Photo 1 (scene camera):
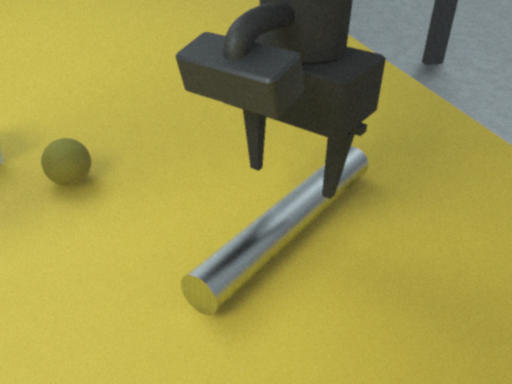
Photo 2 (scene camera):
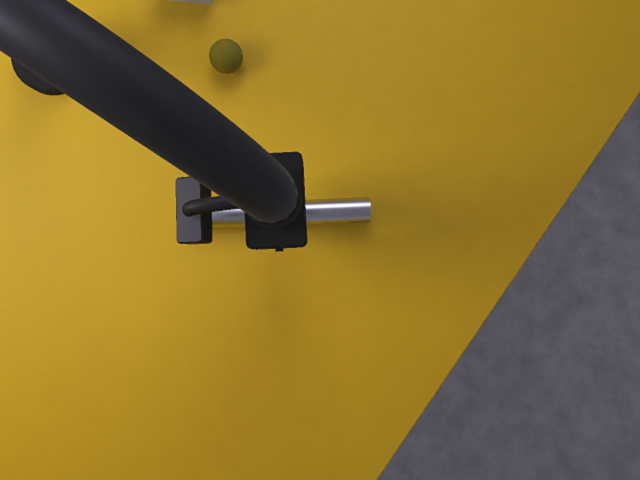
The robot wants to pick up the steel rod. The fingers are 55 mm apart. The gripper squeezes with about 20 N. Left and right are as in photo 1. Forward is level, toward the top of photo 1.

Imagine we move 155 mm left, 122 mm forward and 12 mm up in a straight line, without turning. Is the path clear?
Yes
